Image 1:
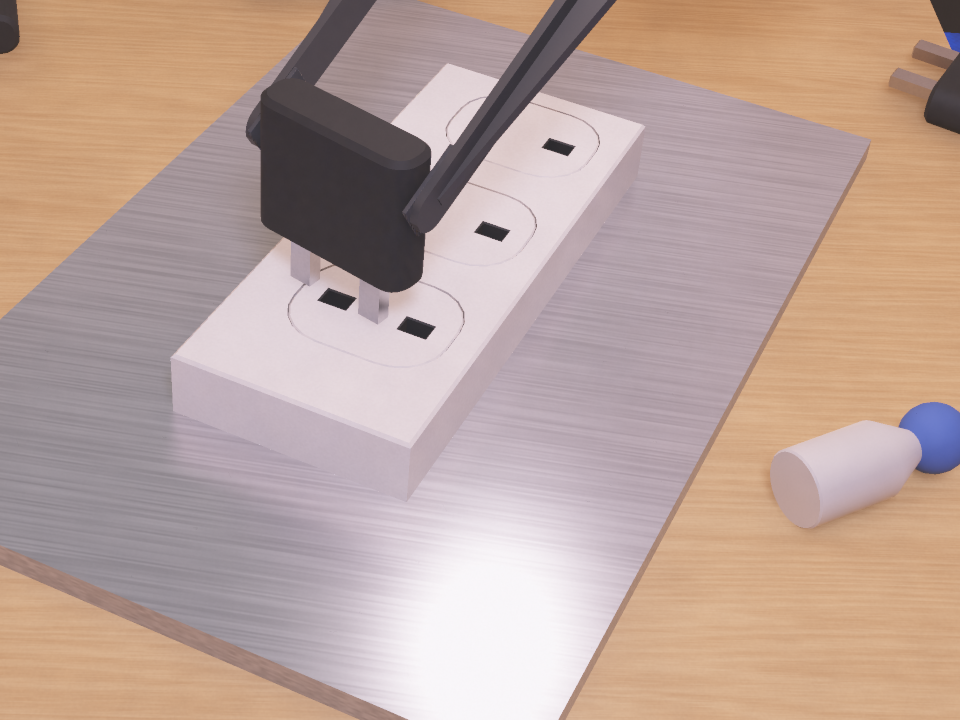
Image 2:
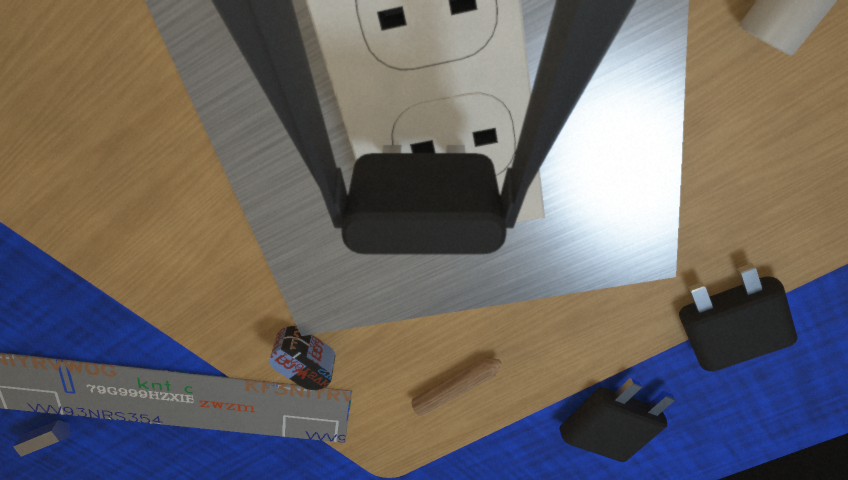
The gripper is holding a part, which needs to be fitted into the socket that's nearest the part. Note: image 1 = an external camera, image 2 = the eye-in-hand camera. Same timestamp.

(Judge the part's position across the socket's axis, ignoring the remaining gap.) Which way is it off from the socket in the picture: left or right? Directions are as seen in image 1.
Left
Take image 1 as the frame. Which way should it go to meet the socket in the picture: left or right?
Right
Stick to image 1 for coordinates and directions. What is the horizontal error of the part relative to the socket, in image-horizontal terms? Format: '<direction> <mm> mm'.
left 9.5 mm
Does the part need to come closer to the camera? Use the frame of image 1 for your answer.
Yes.
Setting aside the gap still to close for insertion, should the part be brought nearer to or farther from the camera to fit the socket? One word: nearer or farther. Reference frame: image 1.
nearer
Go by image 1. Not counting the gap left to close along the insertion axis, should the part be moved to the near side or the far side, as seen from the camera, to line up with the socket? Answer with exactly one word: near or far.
near
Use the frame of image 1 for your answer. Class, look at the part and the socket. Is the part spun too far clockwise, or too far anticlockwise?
clockwise
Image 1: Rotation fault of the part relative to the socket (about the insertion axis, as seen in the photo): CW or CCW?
CW
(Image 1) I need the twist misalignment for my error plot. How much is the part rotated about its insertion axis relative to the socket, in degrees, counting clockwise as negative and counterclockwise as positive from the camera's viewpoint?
-12°
